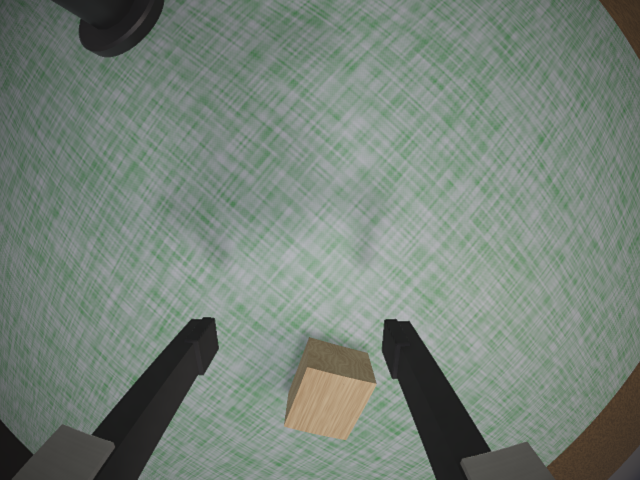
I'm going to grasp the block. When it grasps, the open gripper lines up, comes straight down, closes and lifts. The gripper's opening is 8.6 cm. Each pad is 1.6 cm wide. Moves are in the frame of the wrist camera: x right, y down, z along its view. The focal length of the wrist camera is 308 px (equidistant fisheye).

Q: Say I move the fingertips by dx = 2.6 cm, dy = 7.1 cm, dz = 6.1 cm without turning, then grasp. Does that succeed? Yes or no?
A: Yes

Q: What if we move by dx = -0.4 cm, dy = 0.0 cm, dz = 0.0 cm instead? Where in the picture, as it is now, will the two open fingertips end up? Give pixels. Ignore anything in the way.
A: [209, 333] and [374, 335]

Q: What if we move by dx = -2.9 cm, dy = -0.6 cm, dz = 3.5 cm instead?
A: [192, 307] and [325, 311]
